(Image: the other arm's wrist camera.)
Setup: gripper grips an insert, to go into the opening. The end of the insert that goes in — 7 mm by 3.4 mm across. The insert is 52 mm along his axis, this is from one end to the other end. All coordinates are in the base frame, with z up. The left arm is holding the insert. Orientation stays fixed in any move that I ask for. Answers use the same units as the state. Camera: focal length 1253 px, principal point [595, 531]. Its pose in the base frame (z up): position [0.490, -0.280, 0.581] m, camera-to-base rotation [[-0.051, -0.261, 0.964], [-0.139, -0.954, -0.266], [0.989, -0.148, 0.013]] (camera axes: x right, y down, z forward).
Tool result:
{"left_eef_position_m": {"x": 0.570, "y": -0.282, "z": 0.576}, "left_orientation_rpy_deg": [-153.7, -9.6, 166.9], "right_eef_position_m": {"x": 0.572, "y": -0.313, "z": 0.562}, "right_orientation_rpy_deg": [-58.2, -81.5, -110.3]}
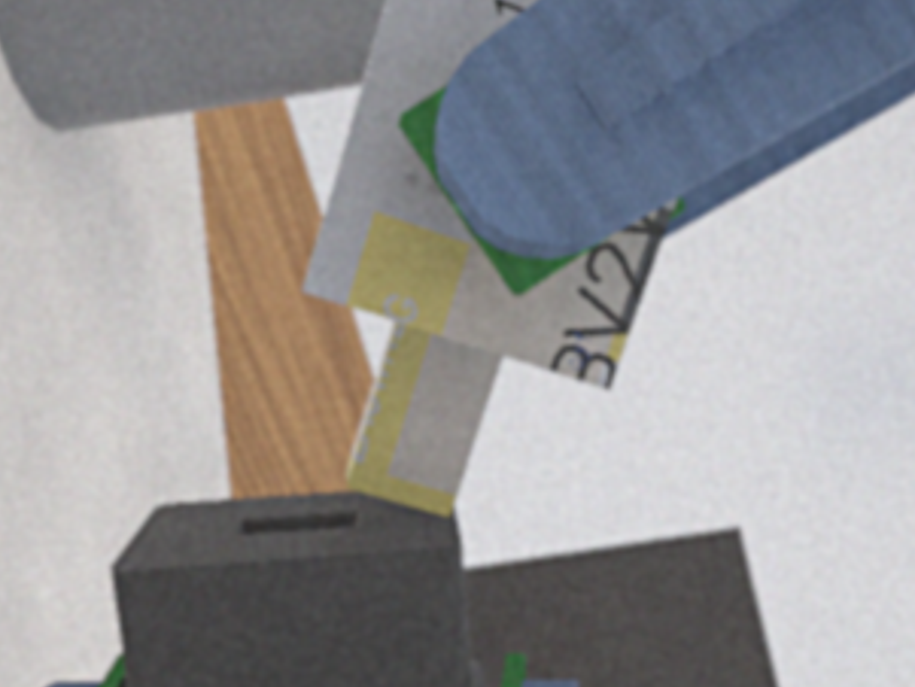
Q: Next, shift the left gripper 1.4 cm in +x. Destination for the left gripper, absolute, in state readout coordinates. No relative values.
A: {"x": 0.584, "y": -0.282, "z": 0.576}
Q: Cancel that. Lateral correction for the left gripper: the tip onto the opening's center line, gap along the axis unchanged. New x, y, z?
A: {"x": 0.569, "y": -0.281, "z": 0.569}
